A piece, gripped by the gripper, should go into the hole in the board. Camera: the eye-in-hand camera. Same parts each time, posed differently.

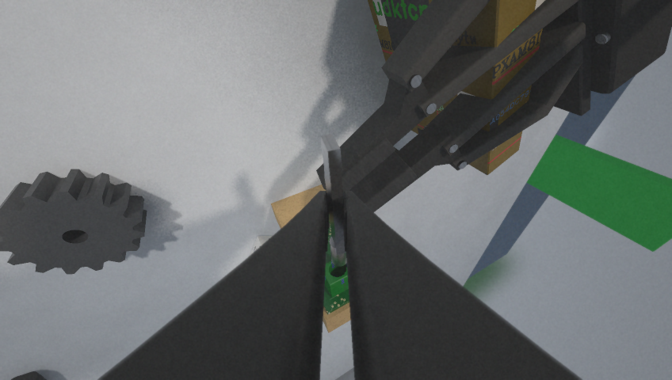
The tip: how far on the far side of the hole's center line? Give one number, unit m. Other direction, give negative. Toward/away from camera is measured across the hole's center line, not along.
0.0003
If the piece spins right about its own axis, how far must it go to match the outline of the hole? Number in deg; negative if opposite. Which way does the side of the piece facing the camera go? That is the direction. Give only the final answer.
12
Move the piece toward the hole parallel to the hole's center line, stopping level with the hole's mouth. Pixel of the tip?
(340, 267)

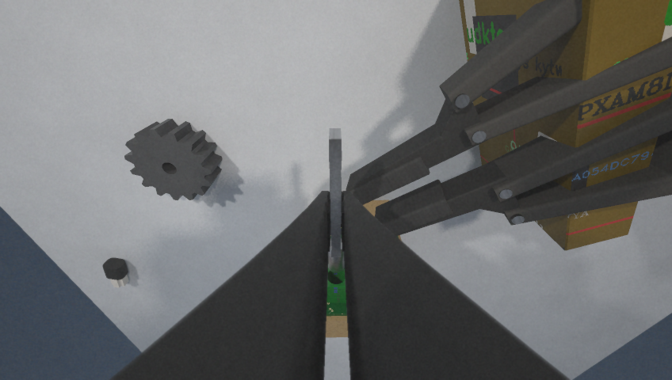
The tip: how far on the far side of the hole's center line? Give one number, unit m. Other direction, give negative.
0.0000
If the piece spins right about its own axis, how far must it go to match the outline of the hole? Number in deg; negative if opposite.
0
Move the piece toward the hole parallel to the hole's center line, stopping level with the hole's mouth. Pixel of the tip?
(336, 275)

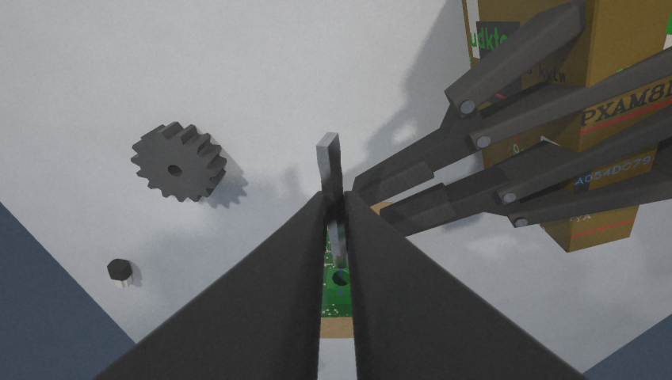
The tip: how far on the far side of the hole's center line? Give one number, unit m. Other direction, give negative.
0.0022
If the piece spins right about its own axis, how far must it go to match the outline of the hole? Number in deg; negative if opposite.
21
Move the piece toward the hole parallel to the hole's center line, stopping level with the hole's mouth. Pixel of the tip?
(341, 273)
